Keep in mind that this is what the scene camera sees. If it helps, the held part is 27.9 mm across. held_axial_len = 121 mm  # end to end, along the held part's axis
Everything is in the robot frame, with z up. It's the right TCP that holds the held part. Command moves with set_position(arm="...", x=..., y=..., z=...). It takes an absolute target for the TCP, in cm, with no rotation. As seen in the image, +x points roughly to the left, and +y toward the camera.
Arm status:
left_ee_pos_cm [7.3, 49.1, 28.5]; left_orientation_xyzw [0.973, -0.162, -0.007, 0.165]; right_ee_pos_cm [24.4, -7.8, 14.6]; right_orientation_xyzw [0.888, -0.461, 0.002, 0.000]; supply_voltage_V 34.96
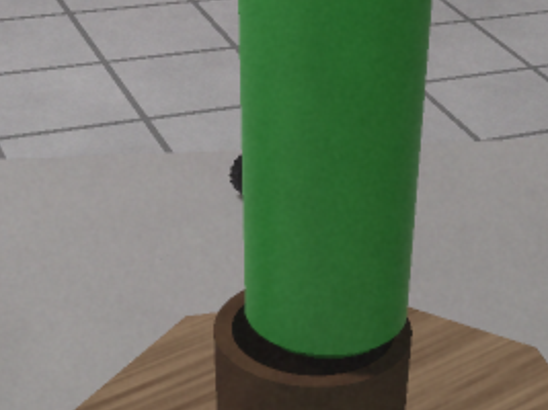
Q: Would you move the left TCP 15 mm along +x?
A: set_position(arm="left", x=8.8, y=49.1, z=28.5)

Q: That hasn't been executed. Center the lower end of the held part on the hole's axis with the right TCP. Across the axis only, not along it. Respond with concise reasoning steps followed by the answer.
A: Now at [24.4, -7.8, 14.6]
Move by [0.2, 0.1, 0.0]
x: 24.4 + 0.2 = 24.6
y: -7.8 + 0.1 = -7.7
z: 14.6 + 0.0 = 14.6
=> set_position(arm="right", x=24.6, y=-7.7, z=14.6)
